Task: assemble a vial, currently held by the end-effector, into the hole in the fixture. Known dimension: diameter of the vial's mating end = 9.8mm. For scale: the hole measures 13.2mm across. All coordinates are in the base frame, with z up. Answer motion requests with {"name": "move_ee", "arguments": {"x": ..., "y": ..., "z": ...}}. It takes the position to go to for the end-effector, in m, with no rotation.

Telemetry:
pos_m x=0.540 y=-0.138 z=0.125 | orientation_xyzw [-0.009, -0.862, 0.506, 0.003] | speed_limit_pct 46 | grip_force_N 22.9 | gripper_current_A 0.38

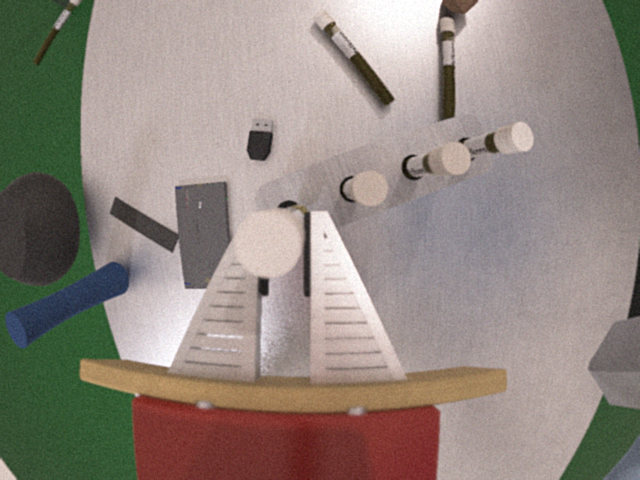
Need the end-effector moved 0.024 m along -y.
{"name": "move_ee", "arguments": {"x": 0.540, "y": -0.162, "z": 0.125}}
